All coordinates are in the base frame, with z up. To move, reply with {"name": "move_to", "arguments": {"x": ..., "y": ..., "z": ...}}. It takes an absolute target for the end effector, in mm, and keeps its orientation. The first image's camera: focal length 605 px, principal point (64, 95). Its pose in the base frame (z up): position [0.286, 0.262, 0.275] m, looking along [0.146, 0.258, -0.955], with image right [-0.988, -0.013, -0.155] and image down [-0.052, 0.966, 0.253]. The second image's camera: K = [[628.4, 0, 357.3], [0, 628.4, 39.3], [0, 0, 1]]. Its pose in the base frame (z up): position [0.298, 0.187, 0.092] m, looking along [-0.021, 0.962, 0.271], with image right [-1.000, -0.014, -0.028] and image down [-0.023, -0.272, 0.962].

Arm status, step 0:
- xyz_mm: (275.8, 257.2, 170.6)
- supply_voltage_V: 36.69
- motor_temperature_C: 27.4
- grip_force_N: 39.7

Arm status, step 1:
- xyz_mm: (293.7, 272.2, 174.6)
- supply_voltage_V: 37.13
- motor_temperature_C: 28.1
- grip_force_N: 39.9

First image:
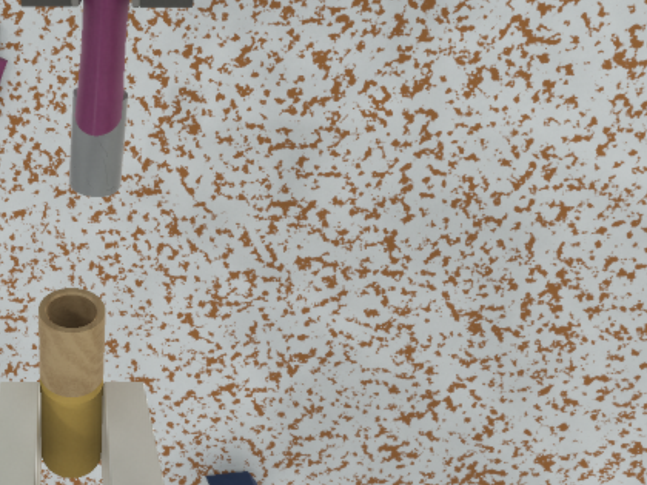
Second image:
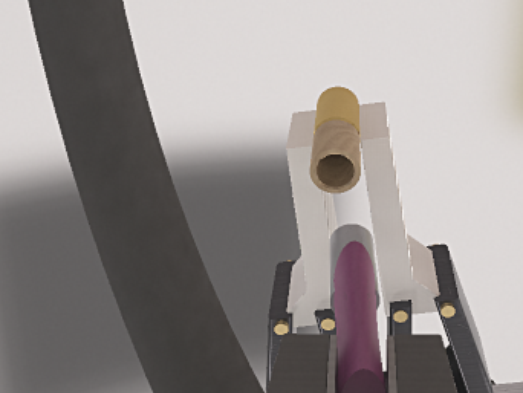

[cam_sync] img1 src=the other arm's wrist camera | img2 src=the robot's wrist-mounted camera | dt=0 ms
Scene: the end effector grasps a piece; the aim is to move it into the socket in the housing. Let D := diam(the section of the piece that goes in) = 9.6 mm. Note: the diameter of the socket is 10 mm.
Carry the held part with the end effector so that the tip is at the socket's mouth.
{"name": "move_to", "arguments": {"x": 297.8, "y": 300.1, "z": 172.6}}

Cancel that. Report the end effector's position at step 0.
(275.8, 257.2, 170.6)

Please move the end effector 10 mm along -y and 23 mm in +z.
{"name": "move_to", "arguments": {"x": 293.7, "y": 262.2, "z": 197.6}}
